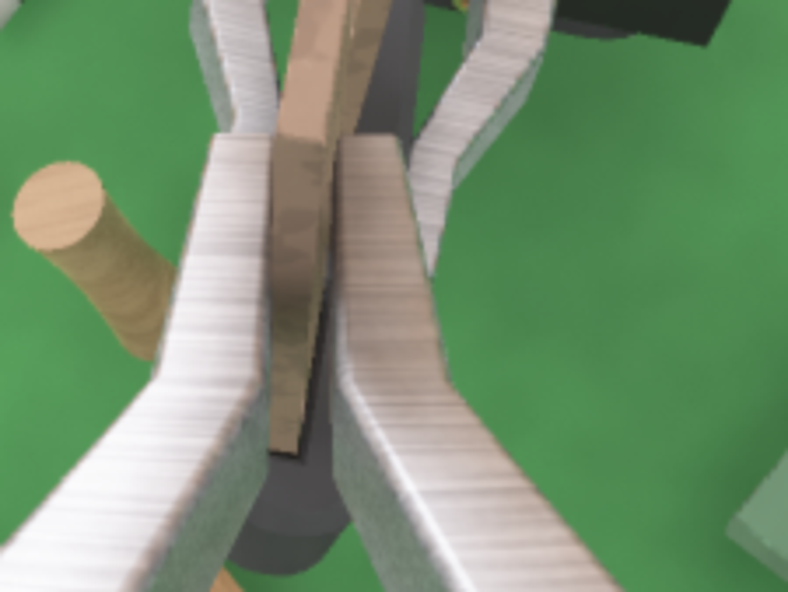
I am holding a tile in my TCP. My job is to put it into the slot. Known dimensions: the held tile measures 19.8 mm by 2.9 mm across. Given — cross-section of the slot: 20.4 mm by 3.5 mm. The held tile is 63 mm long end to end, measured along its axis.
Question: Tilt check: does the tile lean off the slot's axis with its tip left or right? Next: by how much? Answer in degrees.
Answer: Right, 5°

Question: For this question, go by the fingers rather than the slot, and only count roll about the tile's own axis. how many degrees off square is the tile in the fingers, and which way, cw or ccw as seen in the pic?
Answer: 8° cw

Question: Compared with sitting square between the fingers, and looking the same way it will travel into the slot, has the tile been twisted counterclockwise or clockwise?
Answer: clockwise

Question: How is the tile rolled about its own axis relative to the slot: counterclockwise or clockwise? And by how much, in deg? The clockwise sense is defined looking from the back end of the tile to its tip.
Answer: 0°

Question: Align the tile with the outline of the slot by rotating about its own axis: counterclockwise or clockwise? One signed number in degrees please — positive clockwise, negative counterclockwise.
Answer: 0

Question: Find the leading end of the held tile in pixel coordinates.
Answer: x=297, y=365

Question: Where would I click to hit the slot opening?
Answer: x=297, y=366

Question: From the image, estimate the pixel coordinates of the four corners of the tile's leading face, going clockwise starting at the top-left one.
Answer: x=297, y=281, x=323, y=285, x=296, y=453, x=268, y=449

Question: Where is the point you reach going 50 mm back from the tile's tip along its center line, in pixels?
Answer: x=315, y=115

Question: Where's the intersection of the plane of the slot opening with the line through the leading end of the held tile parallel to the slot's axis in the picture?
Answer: x=296, y=366

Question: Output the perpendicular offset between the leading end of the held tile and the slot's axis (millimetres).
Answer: 0.1 mm
